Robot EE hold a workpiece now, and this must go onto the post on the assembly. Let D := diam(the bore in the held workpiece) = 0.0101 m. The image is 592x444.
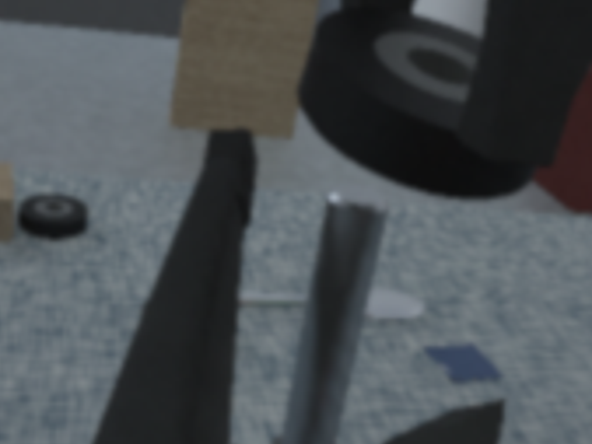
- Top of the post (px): (359, 194)
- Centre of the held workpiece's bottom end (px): (417, 126)
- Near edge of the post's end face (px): (357, 203)
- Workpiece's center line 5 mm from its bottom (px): (429, 96)
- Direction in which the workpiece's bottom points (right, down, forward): [-0.31, 0.77, 0.56]
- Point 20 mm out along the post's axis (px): (386, 68)
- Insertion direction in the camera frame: [-0.20, 0.91, 0.36]

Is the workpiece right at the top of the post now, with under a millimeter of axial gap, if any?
No
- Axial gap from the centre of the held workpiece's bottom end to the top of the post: 14.0 mm
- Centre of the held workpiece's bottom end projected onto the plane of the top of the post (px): (396, 218)

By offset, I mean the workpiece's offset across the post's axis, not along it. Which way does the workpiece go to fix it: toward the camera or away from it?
Away from the camera, 6.6 mm.

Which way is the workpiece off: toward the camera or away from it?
Toward the camera, 6.6 mm.

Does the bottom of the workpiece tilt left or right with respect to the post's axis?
Left

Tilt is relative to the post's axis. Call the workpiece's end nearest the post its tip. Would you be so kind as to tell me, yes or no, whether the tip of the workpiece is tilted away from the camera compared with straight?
Yes

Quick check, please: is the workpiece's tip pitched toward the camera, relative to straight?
No
